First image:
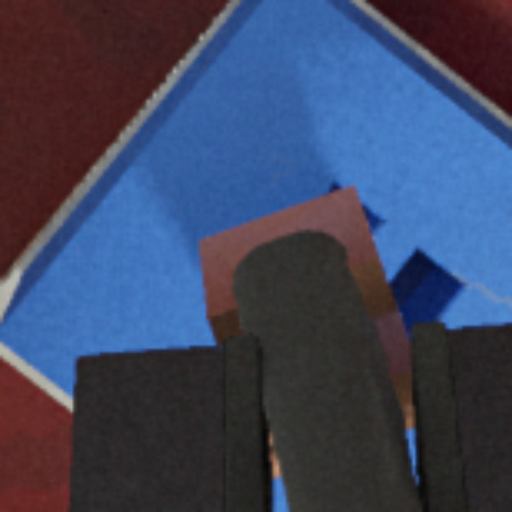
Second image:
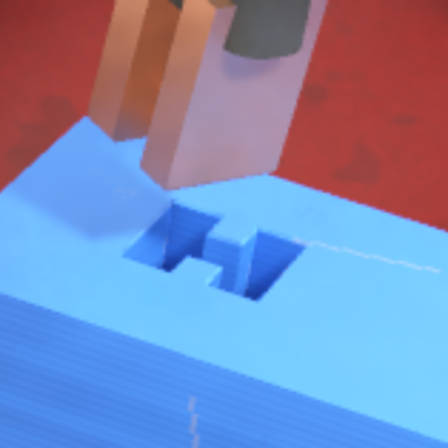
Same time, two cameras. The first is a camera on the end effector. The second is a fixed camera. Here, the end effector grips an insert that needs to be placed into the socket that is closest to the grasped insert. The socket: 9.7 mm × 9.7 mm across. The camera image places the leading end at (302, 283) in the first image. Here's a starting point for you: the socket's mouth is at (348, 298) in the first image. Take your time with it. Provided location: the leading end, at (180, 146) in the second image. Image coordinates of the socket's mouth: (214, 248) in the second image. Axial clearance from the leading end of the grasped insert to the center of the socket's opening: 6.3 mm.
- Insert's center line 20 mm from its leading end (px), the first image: (333, 417)
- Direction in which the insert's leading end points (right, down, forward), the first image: [-0.10, -0.15, 0.98]
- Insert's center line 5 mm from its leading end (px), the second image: (198, 80)
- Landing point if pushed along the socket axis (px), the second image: (165, 232)
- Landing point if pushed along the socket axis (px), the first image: (300, 260)
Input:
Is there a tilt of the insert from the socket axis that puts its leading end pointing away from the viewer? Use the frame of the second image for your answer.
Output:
Yes
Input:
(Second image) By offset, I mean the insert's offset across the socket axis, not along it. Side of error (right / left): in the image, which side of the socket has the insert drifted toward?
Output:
Left
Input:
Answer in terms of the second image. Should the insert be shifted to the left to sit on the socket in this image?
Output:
No
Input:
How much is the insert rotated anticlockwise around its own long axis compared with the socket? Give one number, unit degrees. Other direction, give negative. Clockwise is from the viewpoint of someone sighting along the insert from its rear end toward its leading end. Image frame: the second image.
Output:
-32
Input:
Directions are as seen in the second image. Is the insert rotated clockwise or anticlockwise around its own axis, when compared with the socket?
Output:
Clockwise
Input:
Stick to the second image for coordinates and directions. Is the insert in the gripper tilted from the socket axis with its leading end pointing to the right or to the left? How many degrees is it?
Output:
5° left
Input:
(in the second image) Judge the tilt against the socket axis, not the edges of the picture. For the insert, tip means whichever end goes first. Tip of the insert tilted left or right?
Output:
Left
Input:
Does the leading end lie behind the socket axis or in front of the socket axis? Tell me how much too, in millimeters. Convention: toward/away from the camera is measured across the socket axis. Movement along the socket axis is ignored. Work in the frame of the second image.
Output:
1.1 mm behind
